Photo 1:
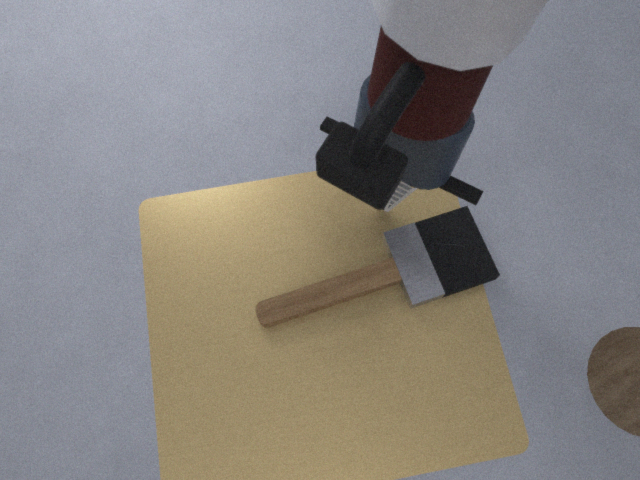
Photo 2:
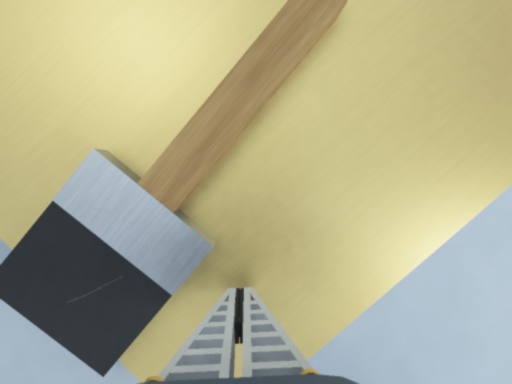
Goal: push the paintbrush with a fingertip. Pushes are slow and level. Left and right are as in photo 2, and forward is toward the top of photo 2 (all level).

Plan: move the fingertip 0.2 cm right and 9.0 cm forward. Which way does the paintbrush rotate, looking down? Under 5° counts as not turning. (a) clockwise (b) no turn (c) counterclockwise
c
